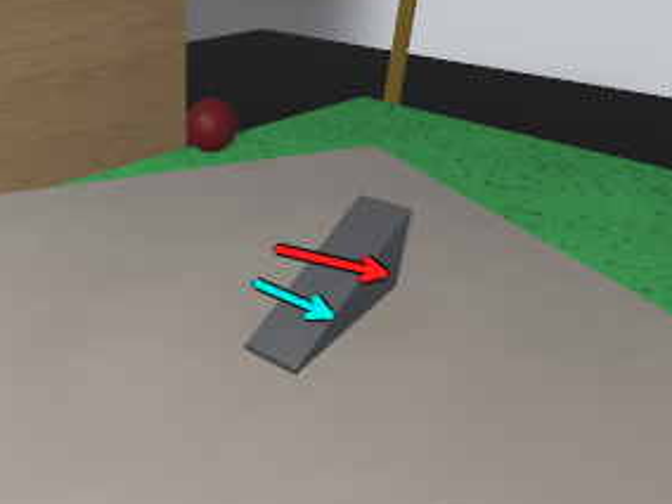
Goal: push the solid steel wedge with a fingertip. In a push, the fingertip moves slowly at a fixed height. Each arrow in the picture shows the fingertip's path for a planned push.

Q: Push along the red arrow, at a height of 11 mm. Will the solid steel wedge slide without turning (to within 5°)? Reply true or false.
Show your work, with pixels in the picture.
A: The push goes from (278, 249) to (383, 273).
In the picture, it goes mostly right.
The center of mass is at (344, 278). Projected to the push's height, it's at (343, 284).
The push's line passes above the center of mass.
Pushing right, above the center of mass, turns it clockwise.
Answer: false
